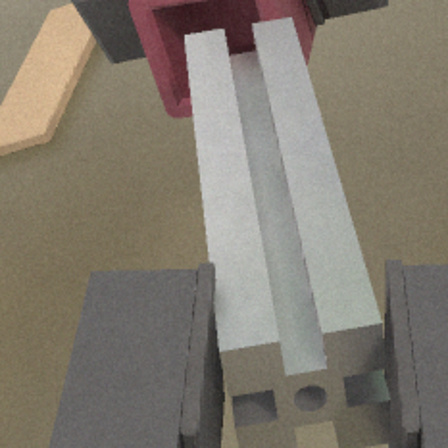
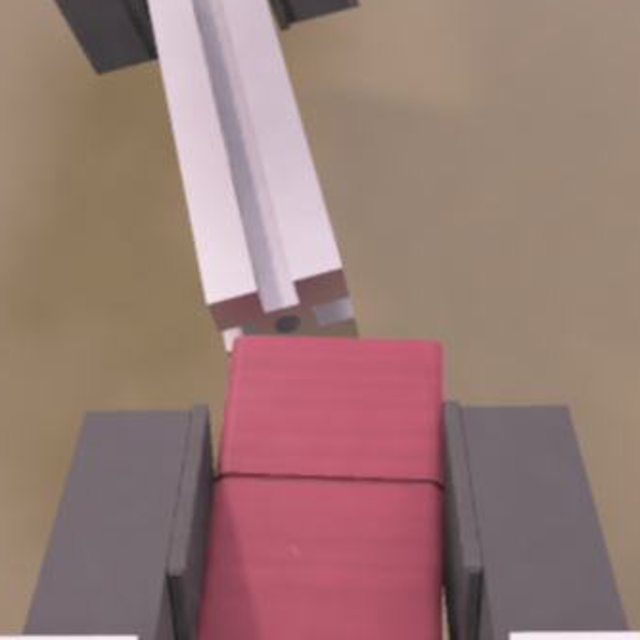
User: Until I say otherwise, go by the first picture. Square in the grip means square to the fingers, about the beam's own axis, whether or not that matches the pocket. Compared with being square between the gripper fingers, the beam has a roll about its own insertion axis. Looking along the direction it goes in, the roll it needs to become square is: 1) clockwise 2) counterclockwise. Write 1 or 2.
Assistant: 1

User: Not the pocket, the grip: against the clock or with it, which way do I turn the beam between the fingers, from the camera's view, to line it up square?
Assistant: with

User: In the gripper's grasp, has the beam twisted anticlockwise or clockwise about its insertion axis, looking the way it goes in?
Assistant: Anticlockwise

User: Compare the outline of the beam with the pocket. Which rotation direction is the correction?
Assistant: Counterclockwise

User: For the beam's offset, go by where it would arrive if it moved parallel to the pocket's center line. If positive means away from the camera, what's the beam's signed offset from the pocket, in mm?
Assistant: -4.9 mm

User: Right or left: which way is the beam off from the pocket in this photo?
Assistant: It's off to the right.

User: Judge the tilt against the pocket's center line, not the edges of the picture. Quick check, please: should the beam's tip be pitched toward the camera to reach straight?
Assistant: Yes

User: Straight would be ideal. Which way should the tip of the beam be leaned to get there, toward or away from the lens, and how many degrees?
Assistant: Toward the lens, 9°

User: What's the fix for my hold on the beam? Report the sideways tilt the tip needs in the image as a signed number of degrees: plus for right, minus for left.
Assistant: 13°

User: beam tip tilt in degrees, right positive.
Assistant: -13
